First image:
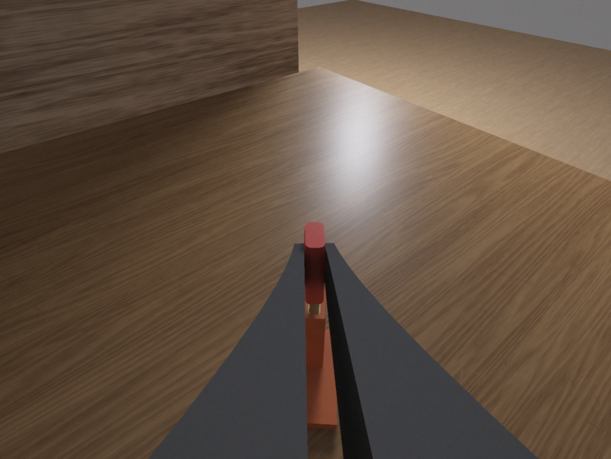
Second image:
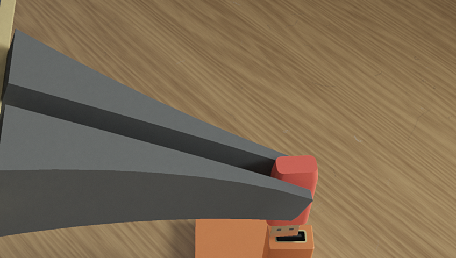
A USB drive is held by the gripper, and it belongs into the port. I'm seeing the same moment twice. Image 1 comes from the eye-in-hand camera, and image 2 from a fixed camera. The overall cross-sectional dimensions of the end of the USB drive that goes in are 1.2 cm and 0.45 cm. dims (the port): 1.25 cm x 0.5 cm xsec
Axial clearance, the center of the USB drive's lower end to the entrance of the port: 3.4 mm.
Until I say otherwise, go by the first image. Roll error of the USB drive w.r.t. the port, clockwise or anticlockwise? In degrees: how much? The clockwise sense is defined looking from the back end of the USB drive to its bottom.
4° anticlockwise

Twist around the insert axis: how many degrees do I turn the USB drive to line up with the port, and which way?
4°, clockwise

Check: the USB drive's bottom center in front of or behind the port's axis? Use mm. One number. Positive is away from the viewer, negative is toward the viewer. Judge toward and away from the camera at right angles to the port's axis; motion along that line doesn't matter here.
-3.6
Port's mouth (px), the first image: (314, 302)
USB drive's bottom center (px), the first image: (313, 304)
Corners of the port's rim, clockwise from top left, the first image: (310, 292), (319, 293), (318, 313), (309, 312)
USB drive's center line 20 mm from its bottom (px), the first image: (314, 279)
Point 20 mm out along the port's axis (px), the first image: (314, 278)
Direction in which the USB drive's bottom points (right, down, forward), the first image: [0.01, 0.74, 0.68]
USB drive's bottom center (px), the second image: (283, 231)
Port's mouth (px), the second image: (290, 236)
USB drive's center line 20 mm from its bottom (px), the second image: (288, 206)
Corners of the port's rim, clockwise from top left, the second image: (275, 231), (304, 231), (305, 241), (276, 241)
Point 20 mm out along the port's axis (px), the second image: (296, 211)
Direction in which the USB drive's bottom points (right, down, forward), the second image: [-0.04, 0.63, 0.78]
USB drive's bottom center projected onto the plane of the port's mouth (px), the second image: (282, 235)
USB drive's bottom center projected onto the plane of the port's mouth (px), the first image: (313, 308)
